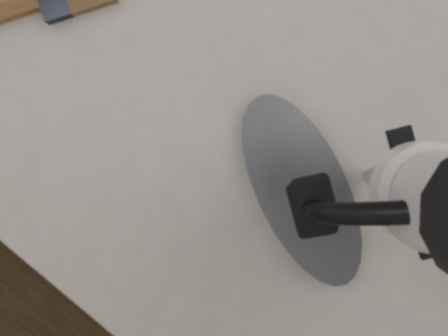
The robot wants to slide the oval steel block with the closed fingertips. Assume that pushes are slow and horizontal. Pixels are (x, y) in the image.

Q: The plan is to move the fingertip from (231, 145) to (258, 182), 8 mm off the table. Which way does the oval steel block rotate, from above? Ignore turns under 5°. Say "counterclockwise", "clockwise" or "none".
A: none
